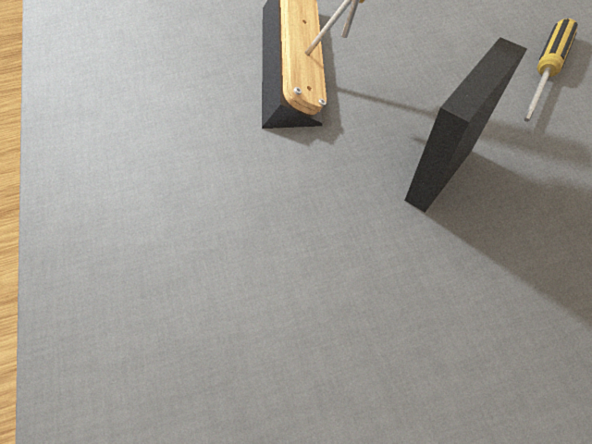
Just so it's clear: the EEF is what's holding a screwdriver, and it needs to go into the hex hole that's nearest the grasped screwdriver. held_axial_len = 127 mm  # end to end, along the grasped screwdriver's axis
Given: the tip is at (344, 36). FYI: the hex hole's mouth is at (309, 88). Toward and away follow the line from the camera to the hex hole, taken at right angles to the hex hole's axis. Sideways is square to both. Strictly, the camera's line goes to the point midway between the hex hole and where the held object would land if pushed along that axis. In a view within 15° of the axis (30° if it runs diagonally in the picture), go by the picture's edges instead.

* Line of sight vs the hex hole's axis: 57°
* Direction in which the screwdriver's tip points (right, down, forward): [-0.21, 0.57, 0.80]
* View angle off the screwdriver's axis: 62°
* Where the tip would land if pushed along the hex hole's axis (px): (308, 78)
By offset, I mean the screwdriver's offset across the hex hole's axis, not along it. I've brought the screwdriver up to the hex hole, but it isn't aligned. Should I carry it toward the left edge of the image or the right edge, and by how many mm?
The right edge, 5.6 mm
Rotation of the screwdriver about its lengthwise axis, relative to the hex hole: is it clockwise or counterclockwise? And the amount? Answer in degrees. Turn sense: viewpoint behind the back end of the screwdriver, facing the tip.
Can't tell exactly from this view: somewhere between 61° clockwise and 8° counterclockwise. I'd look again from closer, or from another side.
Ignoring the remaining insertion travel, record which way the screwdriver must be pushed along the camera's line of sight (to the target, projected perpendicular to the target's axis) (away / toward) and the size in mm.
Toward, 9.9 mm
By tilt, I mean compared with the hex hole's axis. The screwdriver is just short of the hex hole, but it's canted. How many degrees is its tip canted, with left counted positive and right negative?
-21°
